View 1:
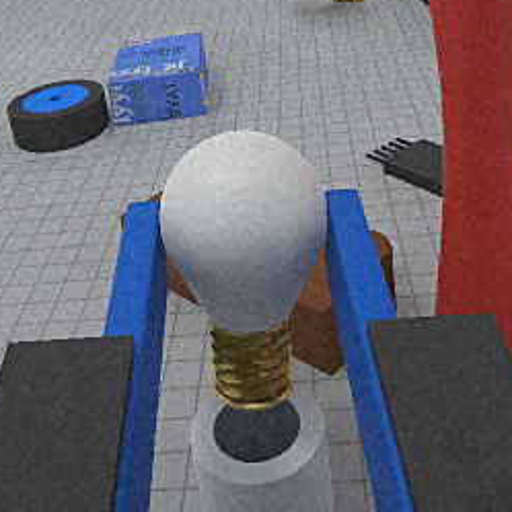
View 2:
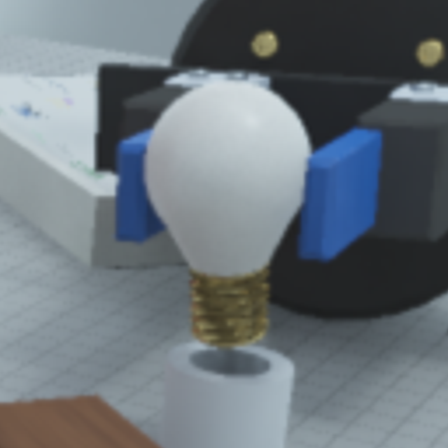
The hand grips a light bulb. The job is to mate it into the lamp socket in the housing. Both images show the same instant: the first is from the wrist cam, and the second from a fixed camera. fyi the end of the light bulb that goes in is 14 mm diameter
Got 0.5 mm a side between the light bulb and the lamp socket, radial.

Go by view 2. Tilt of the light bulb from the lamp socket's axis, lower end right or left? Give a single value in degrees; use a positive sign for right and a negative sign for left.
+7

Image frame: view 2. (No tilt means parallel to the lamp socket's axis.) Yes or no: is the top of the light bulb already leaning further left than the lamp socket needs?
yes

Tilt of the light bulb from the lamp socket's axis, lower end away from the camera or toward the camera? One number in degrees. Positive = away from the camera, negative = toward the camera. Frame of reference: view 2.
+8

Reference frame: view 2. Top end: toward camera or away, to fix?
away

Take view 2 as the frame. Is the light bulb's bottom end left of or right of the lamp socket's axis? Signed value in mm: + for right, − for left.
-1

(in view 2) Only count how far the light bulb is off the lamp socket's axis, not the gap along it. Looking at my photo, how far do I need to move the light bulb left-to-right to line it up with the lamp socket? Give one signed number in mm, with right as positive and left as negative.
+1 mm

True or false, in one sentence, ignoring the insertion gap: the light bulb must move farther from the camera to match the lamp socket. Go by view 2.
True, it must move farther from the camera.

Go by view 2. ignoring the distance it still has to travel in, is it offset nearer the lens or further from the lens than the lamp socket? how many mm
nearer the lens, 2 mm

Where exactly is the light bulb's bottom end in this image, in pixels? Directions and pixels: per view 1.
(253, 387)

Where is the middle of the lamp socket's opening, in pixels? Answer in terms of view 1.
(256, 425)

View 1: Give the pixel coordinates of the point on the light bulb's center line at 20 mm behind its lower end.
(247, 277)

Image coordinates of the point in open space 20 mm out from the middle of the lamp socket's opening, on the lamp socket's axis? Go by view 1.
(241, 328)

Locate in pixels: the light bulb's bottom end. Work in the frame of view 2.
(229, 331)

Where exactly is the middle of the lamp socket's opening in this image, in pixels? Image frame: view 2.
(230, 362)

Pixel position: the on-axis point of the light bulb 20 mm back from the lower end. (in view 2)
(227, 226)

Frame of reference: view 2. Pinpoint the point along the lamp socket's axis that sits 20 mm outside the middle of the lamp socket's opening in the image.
(243, 254)

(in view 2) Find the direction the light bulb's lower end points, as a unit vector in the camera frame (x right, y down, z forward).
[0.08, 0.83, 0.55]

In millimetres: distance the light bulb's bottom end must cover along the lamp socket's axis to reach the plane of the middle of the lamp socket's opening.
6 mm

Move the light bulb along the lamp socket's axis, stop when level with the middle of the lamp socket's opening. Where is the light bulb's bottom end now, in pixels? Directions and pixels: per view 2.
(224, 364)

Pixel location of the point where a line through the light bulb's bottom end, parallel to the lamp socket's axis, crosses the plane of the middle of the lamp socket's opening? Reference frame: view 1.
(258, 416)
